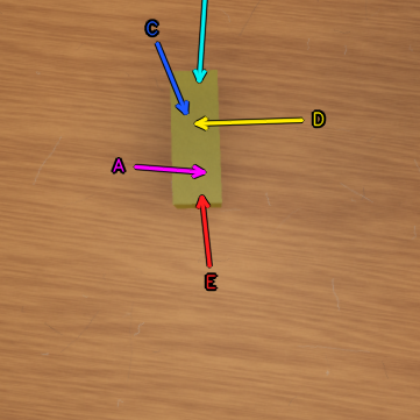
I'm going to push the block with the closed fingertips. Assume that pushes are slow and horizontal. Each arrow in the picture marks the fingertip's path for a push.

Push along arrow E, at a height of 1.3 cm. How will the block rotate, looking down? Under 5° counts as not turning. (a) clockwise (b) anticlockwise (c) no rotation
c

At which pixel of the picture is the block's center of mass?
(196, 141)

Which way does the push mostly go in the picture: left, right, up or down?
up

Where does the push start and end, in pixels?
From (209, 265) to (202, 197)
